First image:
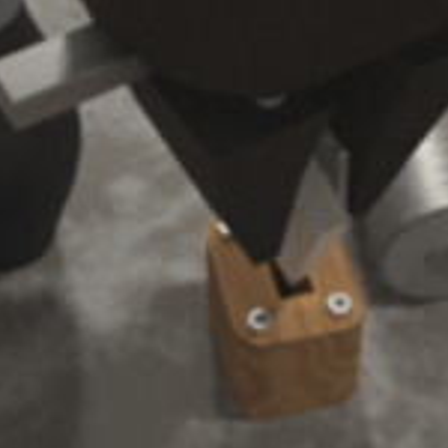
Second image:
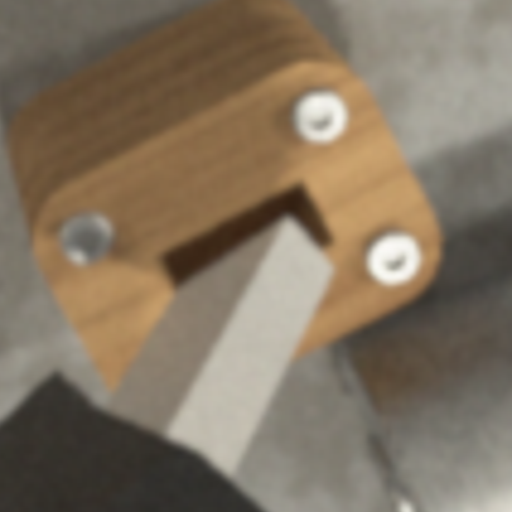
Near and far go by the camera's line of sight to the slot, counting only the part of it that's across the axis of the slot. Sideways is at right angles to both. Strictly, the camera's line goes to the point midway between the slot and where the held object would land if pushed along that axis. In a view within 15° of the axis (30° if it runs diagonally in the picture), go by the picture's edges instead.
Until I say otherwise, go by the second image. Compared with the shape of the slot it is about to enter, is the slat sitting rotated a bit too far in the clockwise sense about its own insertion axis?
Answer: No

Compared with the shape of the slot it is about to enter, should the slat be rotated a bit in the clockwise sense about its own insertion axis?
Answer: Yes

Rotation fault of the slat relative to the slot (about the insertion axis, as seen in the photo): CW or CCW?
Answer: CCW

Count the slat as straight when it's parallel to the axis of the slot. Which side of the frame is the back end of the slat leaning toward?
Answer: Left
